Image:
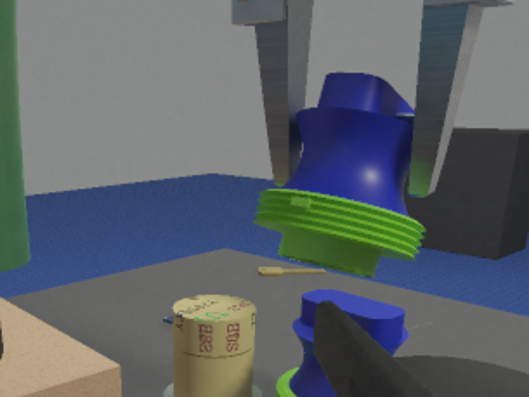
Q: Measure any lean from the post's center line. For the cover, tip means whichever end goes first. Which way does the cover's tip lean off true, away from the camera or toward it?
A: Toward

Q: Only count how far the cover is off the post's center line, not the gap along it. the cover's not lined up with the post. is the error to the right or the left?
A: to the right

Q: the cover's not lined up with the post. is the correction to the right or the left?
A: to the left

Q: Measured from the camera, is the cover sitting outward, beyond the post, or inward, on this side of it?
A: Outward

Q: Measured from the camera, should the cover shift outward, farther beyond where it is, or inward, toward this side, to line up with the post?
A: Inward

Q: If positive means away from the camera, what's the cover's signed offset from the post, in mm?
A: +11.0 mm

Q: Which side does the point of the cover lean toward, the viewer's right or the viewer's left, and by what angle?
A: The viewer's left, 12°
